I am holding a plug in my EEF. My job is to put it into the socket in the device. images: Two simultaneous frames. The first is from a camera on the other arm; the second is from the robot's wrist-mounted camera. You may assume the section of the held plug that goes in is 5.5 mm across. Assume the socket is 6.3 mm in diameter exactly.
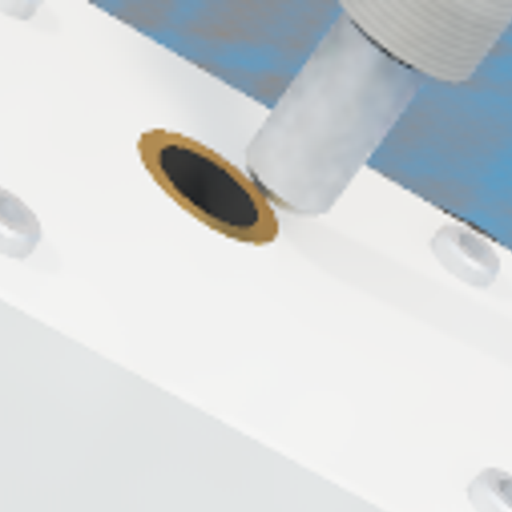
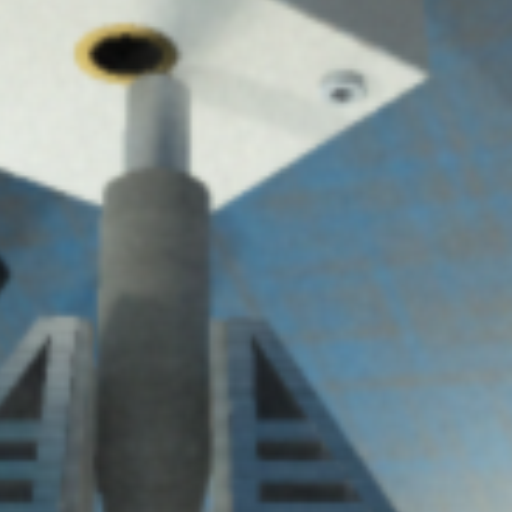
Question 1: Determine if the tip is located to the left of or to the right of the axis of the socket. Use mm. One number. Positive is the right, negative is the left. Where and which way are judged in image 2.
3

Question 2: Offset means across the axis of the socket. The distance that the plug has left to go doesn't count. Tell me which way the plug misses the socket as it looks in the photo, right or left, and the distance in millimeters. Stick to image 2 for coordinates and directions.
Right, 3 millimeters

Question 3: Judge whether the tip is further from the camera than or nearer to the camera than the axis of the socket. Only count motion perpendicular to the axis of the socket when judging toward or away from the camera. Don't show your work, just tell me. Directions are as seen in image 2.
further

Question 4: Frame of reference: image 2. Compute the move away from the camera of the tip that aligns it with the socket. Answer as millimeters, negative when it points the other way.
-2

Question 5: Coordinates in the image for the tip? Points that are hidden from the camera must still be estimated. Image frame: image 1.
[279, 190]

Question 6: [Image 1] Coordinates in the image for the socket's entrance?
[208, 187]

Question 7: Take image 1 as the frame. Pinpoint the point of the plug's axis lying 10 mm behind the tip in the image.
[389, 38]

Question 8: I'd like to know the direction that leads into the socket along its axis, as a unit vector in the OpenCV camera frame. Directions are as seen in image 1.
[-0.53, 0.62, 0.58]

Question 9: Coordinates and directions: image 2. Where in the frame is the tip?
[158, 85]

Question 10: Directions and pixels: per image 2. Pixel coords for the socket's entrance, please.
[126, 55]

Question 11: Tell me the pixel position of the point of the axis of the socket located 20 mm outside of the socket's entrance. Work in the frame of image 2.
[120, 263]

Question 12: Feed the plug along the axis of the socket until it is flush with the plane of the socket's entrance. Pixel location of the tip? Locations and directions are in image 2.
[158, 68]

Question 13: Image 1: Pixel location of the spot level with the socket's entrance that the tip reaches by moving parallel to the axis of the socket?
[260, 216]

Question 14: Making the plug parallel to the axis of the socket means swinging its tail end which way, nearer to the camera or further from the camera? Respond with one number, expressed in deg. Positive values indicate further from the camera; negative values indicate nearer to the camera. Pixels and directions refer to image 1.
0.0

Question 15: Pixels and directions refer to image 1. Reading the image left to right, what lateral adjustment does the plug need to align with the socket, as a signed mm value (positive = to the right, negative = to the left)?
-3 mm
